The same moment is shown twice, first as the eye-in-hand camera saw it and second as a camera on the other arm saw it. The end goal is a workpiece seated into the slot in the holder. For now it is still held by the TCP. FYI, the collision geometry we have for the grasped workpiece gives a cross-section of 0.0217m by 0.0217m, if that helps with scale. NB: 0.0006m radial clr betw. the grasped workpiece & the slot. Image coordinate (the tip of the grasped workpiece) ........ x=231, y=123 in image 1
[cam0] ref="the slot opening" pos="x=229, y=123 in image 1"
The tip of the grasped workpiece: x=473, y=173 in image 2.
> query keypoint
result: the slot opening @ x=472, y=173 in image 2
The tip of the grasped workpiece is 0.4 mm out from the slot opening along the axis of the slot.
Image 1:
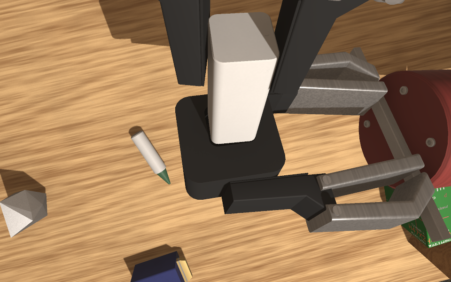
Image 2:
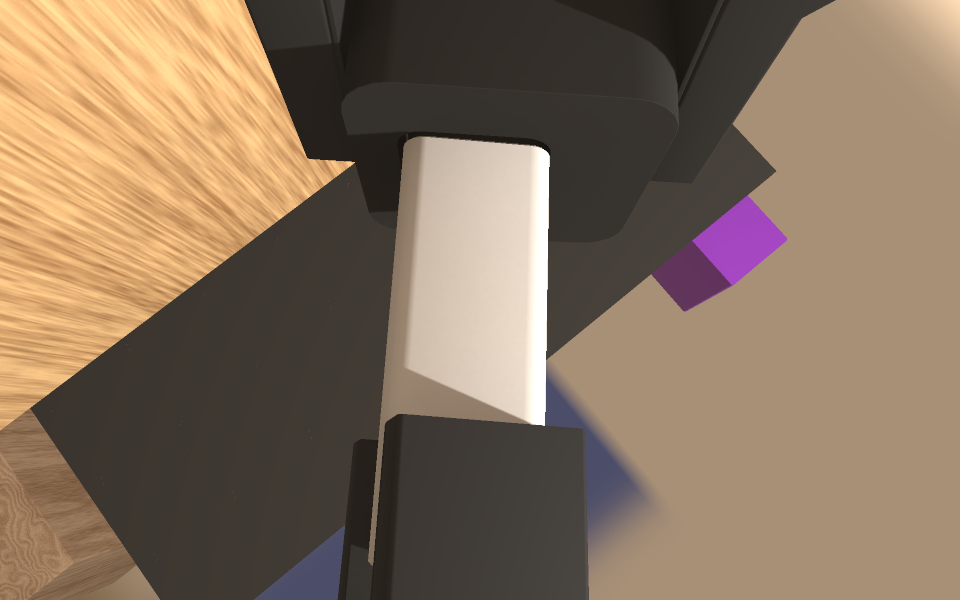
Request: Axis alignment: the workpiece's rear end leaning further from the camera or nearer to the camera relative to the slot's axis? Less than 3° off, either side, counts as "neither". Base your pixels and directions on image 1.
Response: neither

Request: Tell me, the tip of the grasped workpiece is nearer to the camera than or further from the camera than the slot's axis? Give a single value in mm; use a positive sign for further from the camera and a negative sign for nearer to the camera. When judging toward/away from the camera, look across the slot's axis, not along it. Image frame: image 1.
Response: 0
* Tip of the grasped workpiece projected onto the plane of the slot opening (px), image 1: x=231, y=123
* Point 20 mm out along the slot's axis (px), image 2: x=465, y=291
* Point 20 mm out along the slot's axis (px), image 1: x=233, y=100

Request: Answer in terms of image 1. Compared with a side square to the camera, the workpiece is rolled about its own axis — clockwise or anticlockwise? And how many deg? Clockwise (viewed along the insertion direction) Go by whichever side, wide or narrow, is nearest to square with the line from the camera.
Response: 14° anticlockwise
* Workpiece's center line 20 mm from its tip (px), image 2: x=466, y=293
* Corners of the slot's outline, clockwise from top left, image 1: x=203, y=106, x=247, y=101, x=257, y=141, x=210, y=147

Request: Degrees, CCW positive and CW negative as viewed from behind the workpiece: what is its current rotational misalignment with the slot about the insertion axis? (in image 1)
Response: -3°
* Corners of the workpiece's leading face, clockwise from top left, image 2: x=406, y=134, x=550, y=146, x=527, y=206, x=408, y=196
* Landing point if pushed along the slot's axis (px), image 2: x=473, y=171

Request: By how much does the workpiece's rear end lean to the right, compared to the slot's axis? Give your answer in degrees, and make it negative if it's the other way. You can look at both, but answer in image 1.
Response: -1

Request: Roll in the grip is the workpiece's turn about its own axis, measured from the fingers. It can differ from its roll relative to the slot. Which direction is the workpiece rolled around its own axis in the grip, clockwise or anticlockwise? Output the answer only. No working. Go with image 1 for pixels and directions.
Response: Anticlockwise

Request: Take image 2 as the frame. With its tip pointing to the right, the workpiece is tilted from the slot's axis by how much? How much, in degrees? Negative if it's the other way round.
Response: -1
